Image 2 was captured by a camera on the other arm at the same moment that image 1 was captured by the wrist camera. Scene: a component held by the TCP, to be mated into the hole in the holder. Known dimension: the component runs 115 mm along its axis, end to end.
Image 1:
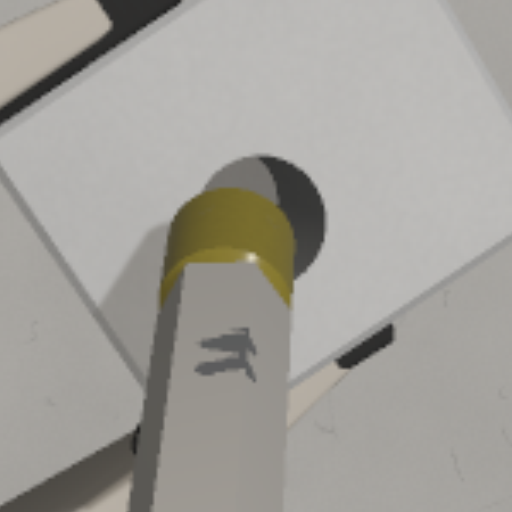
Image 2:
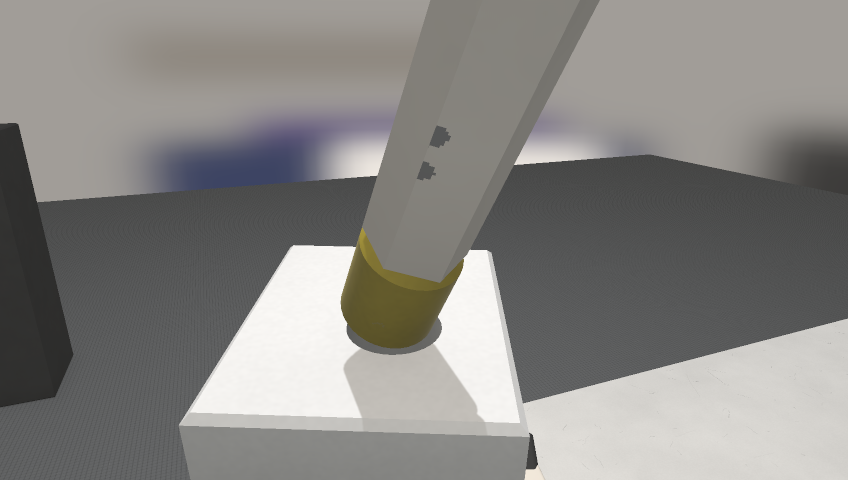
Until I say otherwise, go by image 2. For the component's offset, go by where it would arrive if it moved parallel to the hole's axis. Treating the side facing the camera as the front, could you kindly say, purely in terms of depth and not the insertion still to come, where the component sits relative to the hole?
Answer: In front of it

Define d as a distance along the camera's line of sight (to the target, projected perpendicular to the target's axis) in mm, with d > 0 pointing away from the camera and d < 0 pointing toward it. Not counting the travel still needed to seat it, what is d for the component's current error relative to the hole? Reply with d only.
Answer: -3

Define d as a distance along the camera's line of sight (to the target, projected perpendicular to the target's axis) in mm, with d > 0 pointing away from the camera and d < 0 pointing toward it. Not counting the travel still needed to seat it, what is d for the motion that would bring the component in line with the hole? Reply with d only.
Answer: 3

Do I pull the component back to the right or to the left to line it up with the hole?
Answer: right

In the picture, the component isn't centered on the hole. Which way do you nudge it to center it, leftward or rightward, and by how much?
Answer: Rightward, 1 mm

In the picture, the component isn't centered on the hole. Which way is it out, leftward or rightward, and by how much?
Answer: Leftward, 1 mm

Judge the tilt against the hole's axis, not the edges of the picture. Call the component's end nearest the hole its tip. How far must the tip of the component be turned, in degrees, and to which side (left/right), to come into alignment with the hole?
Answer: 15 degrees, right

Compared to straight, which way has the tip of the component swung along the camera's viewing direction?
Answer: Away from the camera

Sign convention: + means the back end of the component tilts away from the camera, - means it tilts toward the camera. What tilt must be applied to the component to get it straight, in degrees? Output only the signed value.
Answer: +22
